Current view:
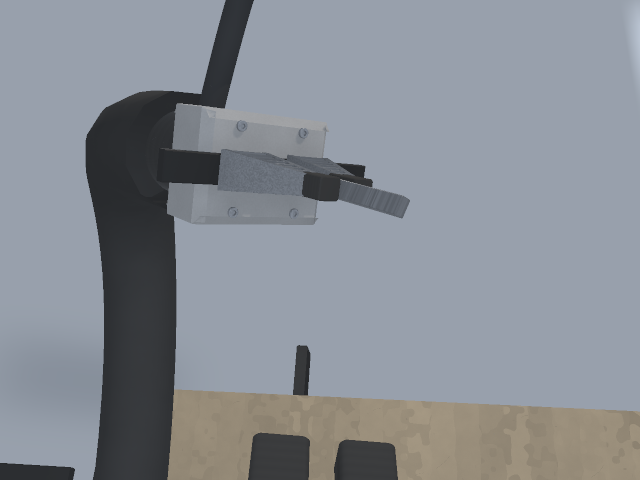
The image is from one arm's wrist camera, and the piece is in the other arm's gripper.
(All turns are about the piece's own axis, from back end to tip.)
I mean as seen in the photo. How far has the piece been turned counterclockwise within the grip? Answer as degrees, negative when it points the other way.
-20.5

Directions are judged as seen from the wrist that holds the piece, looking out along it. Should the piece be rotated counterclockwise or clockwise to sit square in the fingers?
clockwise

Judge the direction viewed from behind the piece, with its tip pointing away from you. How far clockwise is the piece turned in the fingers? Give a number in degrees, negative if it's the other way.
-20.5

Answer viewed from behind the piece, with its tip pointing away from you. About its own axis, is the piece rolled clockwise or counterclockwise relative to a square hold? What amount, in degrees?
counterclockwise, 20.5 degrees
